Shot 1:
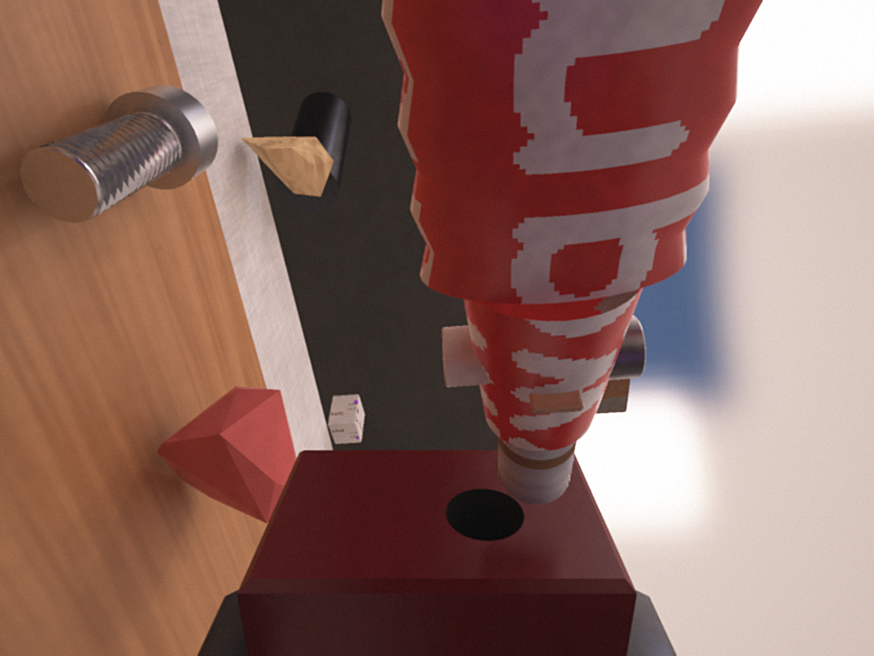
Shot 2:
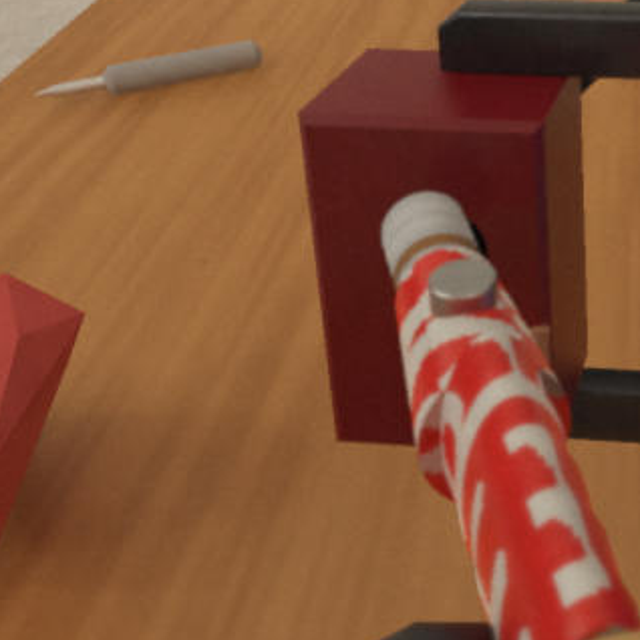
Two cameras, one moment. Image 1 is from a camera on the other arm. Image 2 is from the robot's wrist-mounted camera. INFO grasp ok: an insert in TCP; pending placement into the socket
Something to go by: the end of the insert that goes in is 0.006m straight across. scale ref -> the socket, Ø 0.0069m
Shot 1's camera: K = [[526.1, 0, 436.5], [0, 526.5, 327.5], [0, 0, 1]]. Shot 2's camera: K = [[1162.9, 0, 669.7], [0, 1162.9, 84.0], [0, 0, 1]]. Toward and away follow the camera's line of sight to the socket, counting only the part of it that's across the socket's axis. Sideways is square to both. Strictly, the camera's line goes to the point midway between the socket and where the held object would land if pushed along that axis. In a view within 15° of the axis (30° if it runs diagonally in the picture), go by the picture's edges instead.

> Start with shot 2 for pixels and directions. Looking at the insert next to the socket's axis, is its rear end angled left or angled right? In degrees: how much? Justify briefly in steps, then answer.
Tip at (423, 227)
30 mm back along its center line: (529, 532)
If it were straight, that would be at (235, 514)
The difference has a component of 261.5 px right
At about 20.44 px/mm, that's 261.5 / 20.44 = 12.8 mm
Its rear end leans asin(12.8 / 30) = 25° that way, so its tip points left
So: Right, 25°
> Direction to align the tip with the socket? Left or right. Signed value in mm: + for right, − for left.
+2.1
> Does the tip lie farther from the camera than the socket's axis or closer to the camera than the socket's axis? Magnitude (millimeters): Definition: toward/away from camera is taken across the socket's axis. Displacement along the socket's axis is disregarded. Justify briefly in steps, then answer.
Shot 2: tip at (423, 227), socket at (443, 249)
Shot 1: tip at (533, 472), socket at (484, 513)
Let g be the gap along the axis, d the offset away from shot 2's camera, and s the offset to the right in shot 2
s ≈ -2.1 mm
In shot 2 it looks -0.7 mm out along the axis: 0.54 g + 0.84 d + 0.02 s = -0.7
In shot 1 it looks 3.5 mm out along the axis: 0.78 g + 0.27 d - 0.56 s = 3.5
Solving: g = 4.2 mm, d = -3.5 mm
So: Closer, 3.5 mm
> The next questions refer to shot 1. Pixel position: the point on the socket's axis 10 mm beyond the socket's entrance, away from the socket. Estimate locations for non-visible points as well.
(488, 411)
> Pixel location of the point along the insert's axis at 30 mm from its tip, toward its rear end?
(561, 134)
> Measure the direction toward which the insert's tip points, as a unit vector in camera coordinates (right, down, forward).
[0.09, 0.69, 0.72]
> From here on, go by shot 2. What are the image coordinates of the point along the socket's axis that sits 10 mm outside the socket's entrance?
(402, 319)
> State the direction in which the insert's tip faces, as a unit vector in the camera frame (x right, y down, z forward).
[-0.36, -0.40, 0.84]
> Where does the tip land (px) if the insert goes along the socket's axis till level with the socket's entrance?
(439, 201)
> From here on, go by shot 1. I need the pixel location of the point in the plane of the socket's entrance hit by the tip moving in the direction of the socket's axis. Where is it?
(530, 512)
